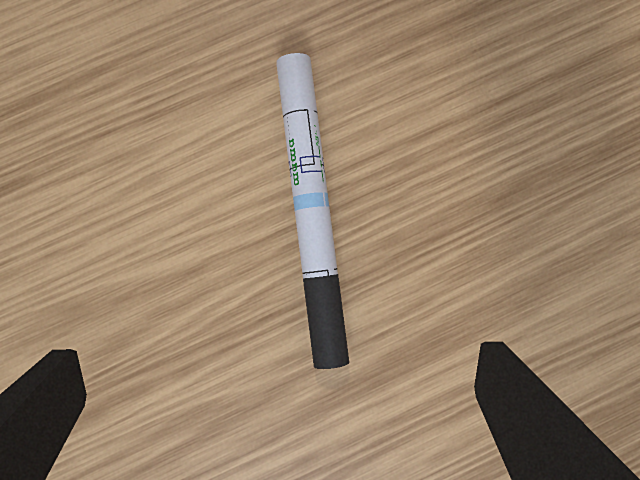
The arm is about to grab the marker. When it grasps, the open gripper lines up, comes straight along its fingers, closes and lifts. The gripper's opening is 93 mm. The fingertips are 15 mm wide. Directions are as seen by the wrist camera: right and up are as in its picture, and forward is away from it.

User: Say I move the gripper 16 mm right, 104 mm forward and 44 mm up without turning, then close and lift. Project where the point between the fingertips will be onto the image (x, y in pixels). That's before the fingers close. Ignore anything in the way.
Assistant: [335, 209]

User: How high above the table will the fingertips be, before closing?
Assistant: 9 mm

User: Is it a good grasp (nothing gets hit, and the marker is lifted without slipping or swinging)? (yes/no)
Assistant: yes

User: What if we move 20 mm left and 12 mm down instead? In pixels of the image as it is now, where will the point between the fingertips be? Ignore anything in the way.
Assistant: [195, 418]

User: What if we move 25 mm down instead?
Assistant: [282, 474]

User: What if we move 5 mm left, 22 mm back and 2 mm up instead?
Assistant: [248, 390]

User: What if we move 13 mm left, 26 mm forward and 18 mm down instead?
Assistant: [244, 407]
